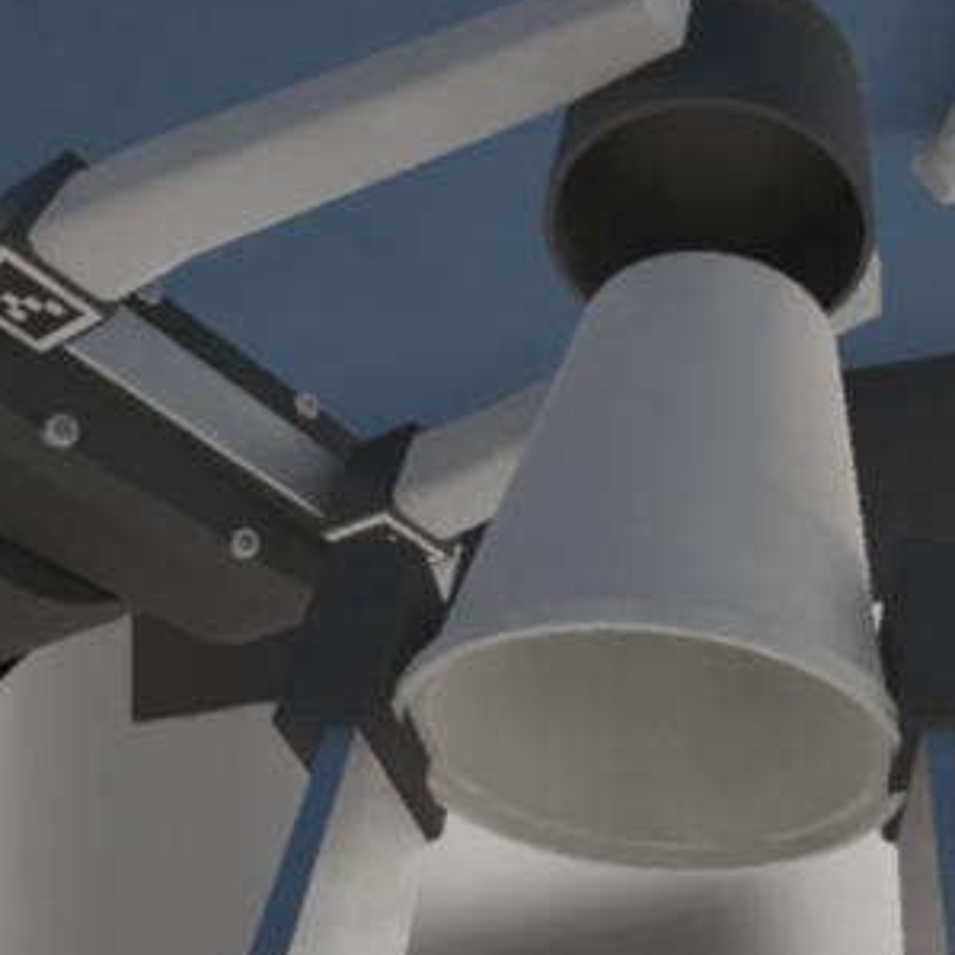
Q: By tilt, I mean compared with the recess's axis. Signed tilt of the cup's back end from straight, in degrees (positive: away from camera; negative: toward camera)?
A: -2°
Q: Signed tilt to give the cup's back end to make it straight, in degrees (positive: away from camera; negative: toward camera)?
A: +2°
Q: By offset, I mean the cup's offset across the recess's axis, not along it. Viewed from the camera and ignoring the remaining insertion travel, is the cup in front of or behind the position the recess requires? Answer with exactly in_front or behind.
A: behind
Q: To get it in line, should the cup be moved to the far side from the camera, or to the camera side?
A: To the camera side, 7.1 mm.
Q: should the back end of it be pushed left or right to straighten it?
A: right
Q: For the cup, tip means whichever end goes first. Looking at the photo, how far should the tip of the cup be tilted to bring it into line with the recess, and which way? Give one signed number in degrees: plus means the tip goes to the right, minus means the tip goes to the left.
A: -3°
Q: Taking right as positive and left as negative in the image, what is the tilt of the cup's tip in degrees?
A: 3°
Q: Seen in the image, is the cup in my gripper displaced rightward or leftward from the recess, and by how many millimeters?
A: Rightward, 0.7 mm
